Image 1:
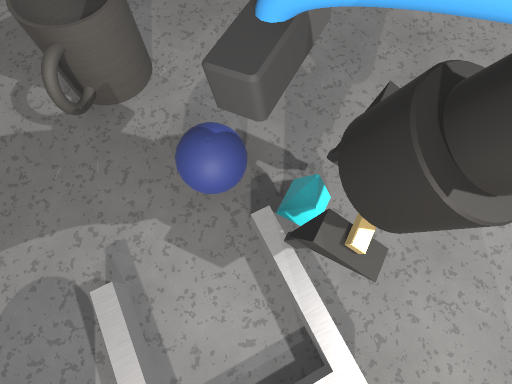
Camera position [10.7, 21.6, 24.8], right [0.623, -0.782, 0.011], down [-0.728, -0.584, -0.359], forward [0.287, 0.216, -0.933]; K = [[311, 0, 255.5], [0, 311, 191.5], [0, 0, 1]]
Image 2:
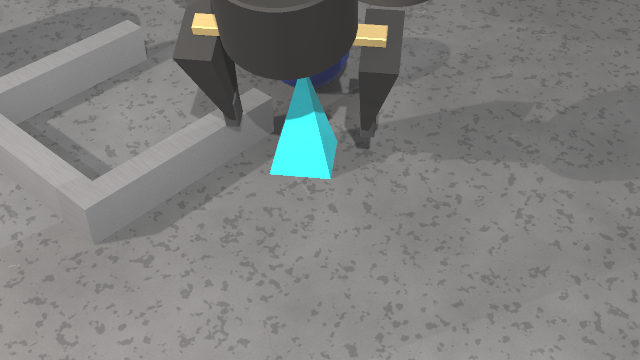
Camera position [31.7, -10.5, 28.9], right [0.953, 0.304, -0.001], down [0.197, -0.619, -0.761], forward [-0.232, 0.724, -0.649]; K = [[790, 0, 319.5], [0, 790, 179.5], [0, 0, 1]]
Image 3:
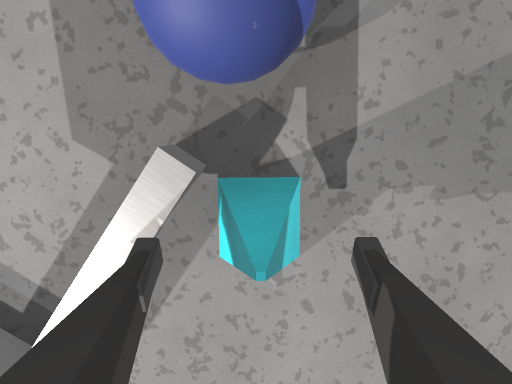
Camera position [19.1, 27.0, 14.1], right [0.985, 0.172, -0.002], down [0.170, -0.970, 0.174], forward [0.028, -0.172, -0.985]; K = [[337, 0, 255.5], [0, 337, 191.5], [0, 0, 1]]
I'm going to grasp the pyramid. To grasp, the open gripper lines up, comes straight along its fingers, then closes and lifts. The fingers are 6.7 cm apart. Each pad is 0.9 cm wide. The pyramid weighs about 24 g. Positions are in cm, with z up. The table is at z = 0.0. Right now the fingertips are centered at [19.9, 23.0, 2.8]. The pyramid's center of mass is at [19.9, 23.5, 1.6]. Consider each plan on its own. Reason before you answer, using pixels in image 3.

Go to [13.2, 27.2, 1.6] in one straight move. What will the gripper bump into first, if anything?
Path of the gripper's tip: [257, 249] to [93, 96]
Height above the table: 2.8 cm to 1.6 cm
After 0.7 cm, a finger hits the U-shaped solid steel block at [130, 247].
Answer: The U-shaped solid steel block

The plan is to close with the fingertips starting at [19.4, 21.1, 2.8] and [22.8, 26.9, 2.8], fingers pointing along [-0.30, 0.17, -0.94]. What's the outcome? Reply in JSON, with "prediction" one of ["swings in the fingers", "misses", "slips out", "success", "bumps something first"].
Open fingertips: [234, 298] and [362, 155]
Their height above the table: 2.8 cm
Way in: clear.
The fingers overlap it by 1.3 cm from their tips.
They meet a corner or a slope.
That's too steep for friction to hold.
Answer: {"prediction": "slips out"}

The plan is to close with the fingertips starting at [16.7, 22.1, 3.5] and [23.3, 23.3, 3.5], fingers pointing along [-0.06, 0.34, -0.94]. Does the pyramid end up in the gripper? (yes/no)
Open fingertips: [157, 265] and [359, 265]
Their height above the table: 3.5 cm
Way in: clear.
The fingers overlap it by 0.7 cm from their tips.
Width at the pads: 1.5 cm
Once gripped, the pads press on it about 20° from head-on.
Weight: about 24 g
Center of mass: [259, 228]
The pads can hold that.
Answer: yes
